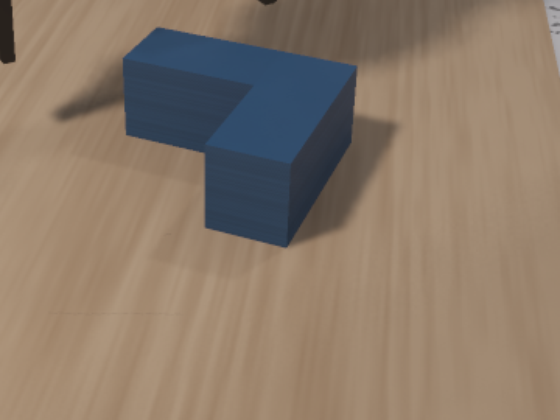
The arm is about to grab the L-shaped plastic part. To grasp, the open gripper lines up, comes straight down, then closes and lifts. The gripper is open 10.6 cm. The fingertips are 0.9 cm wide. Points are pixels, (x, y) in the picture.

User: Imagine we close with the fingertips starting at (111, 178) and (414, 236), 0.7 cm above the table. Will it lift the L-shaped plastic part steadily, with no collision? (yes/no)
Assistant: yes
